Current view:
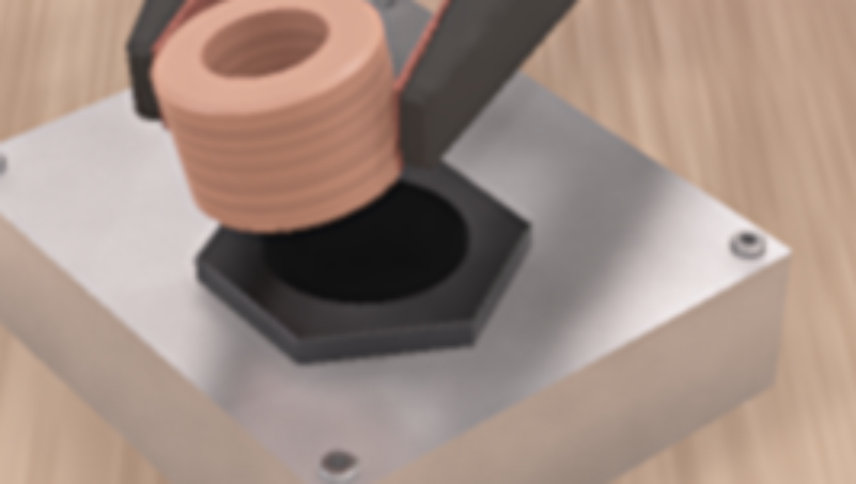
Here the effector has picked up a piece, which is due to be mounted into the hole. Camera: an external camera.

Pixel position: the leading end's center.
(299, 163)
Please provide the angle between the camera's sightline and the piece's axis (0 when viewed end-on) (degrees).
59
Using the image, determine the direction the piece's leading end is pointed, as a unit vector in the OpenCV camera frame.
[0.17, 0.72, 0.68]
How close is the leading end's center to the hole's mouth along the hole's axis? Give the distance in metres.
0.0264 m
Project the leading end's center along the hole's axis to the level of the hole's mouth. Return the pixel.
(309, 294)
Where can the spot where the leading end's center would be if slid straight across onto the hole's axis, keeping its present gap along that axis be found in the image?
(358, 108)
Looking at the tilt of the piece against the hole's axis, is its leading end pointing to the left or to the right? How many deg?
10° right
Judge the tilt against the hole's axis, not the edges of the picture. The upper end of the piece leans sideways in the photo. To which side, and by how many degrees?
Left, 10°
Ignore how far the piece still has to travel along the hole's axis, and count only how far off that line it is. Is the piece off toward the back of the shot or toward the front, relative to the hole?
Toward the front
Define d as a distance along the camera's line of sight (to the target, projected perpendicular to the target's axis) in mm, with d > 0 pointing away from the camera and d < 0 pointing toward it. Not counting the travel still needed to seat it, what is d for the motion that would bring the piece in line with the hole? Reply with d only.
14.6
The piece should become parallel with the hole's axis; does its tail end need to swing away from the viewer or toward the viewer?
Toward
